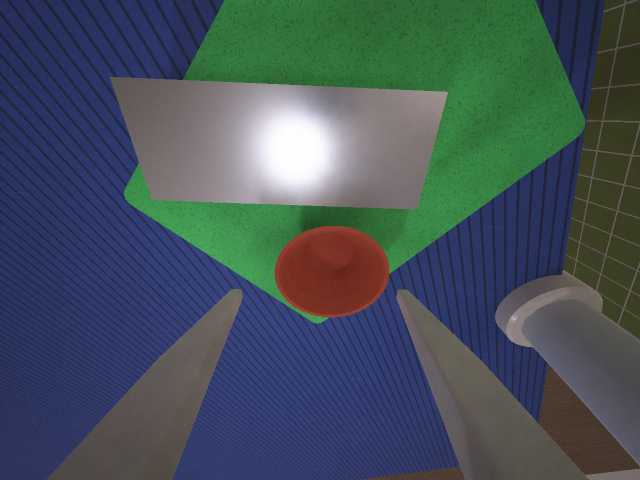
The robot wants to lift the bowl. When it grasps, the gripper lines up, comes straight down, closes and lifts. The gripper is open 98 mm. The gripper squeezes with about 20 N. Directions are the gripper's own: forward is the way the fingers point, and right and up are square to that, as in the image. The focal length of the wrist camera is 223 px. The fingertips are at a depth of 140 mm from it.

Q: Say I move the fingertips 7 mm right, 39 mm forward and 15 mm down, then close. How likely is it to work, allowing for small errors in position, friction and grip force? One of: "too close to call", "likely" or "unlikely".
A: too close to call
